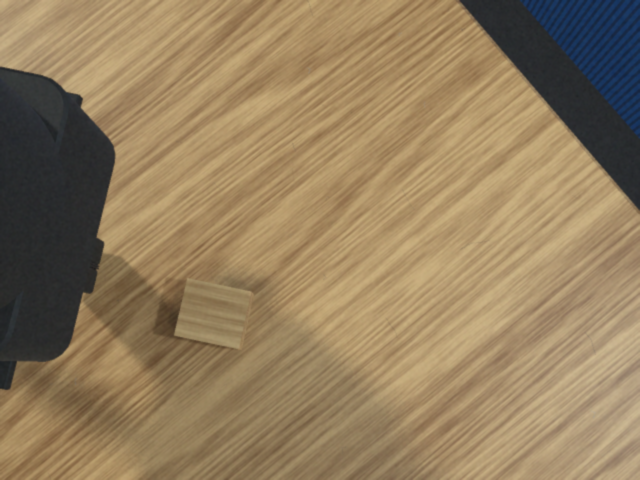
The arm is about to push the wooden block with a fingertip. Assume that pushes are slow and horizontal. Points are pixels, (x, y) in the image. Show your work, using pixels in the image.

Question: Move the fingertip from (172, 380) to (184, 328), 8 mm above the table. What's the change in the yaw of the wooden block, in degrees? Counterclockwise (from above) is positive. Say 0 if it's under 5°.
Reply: Center of mass: (214, 314)
Looking along the push, its line passes 12 mm left of the center of mass.
Pushing on the left turns it clockwise.
Answer: -32
